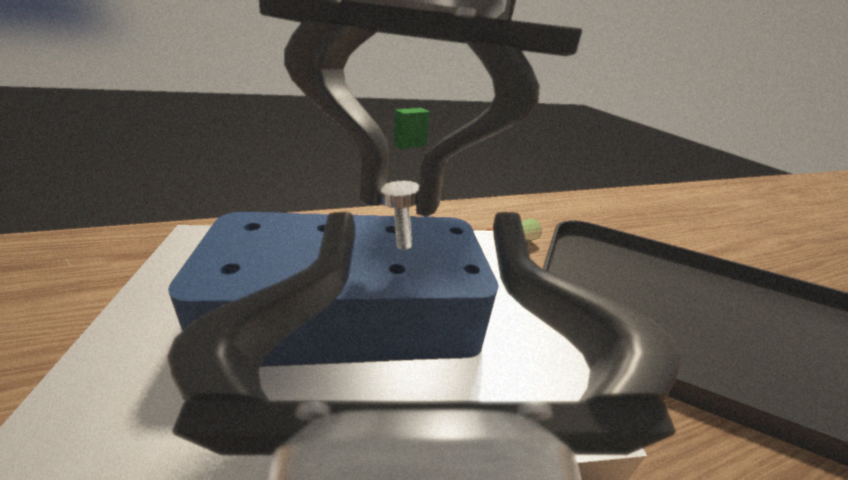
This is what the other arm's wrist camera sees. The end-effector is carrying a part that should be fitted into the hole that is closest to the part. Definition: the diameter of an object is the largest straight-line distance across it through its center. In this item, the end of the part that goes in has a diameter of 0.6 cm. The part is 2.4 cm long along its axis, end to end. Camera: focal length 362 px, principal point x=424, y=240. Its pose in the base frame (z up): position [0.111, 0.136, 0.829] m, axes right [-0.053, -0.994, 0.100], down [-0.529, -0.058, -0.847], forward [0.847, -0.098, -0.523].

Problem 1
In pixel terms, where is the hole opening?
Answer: x=397, y=269
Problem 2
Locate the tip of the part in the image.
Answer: x=404, y=246
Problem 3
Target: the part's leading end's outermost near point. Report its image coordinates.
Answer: x=404, y=249
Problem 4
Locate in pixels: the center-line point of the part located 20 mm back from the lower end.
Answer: x=400, y=198
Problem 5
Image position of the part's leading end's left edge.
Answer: x=397, y=246
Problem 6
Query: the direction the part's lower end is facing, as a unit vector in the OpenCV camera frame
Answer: [0.04, 0.87, 0.49]
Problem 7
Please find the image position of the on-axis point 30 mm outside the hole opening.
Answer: x=402, y=202
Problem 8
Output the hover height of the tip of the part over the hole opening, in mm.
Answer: 11 mm
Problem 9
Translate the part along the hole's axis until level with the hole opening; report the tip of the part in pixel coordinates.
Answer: x=402, y=268
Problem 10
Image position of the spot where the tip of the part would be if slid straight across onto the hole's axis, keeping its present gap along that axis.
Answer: x=398, y=246
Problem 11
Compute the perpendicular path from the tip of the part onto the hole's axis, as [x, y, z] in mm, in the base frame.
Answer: [-0.7, 2.2, 0.0]
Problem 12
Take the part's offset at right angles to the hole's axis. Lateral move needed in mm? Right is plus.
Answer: -2 mm
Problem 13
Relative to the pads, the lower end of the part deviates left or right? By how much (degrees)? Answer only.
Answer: Right, 8.1°
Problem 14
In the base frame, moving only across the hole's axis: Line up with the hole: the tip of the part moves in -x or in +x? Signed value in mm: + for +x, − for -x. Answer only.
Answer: -1
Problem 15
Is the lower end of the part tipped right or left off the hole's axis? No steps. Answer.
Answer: Right
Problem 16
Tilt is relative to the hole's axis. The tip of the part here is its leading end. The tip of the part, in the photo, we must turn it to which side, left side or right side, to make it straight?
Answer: left
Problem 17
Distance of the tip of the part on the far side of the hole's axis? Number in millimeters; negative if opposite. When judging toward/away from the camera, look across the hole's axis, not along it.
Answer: +1
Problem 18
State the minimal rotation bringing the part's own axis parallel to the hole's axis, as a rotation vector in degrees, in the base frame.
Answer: [8, -3, 0]
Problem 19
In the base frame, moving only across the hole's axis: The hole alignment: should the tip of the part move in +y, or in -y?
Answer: +y
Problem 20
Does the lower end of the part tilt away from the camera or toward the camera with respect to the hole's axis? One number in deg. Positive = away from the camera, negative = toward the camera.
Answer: -2.2
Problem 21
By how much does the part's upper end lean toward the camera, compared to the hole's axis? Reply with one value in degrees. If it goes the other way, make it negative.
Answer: -2.2
